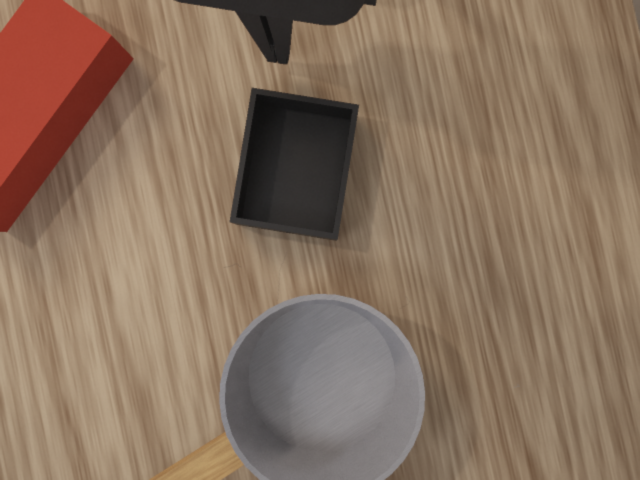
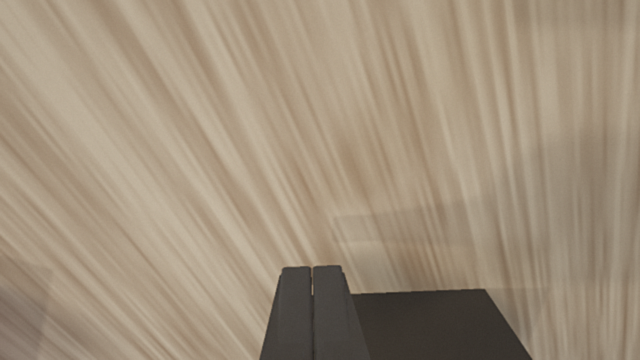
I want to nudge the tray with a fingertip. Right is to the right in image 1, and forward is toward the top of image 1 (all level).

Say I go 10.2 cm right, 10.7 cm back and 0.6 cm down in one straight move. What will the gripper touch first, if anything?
The tray
